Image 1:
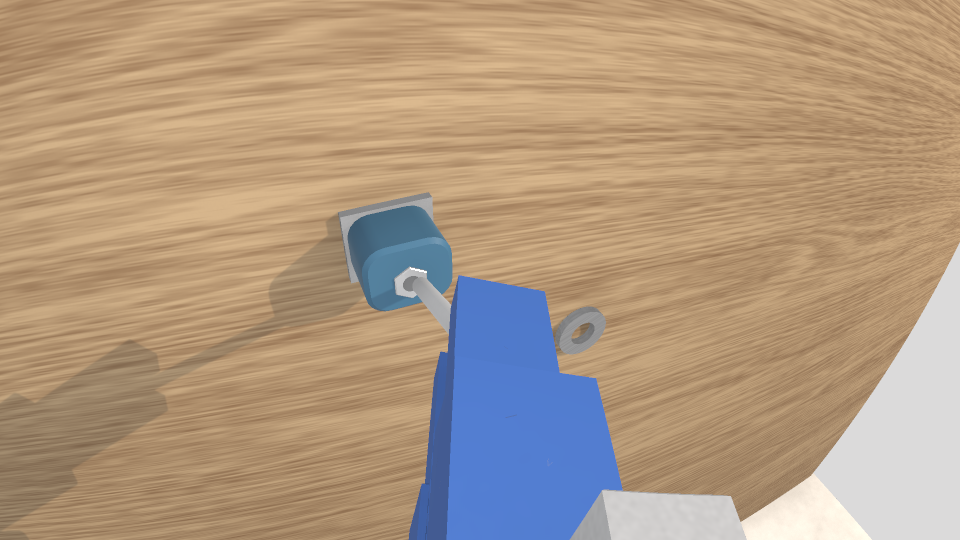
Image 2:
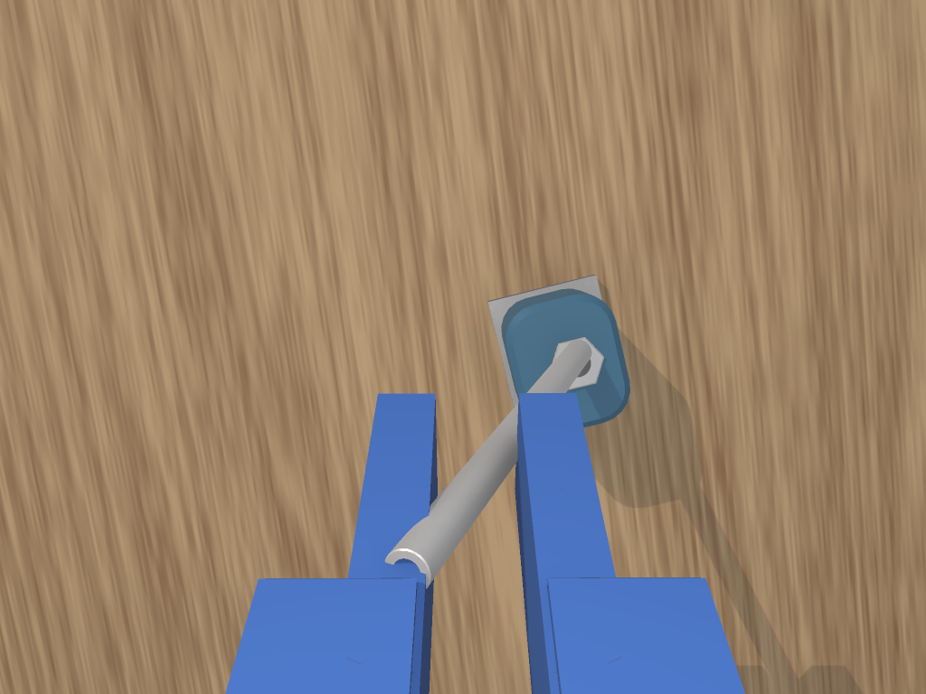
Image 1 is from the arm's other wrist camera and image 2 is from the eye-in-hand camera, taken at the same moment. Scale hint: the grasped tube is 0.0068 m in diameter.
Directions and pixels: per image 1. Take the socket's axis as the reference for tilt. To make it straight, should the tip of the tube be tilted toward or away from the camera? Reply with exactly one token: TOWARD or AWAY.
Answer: TOWARD
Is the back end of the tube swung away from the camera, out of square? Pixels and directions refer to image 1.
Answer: No
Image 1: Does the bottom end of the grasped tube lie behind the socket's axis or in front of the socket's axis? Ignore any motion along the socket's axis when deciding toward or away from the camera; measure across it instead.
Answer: Behind
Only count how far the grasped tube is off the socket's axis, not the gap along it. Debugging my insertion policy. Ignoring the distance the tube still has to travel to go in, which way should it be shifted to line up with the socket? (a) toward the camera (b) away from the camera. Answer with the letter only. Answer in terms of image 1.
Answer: a
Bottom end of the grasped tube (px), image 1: (420,285)
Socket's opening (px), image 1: (411,283)
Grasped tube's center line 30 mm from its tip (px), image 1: (441,309)
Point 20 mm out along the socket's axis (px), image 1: (428,315)
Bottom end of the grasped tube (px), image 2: (578,352)
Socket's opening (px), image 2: (577,363)
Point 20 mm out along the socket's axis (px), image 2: (589,376)
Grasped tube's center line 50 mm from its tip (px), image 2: (529,415)
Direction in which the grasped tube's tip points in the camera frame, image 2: [0.33, -0.25, 0.91]
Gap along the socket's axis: 1.4 mm
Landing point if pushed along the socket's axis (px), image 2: (578,351)
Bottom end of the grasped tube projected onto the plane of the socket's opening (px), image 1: (419,283)
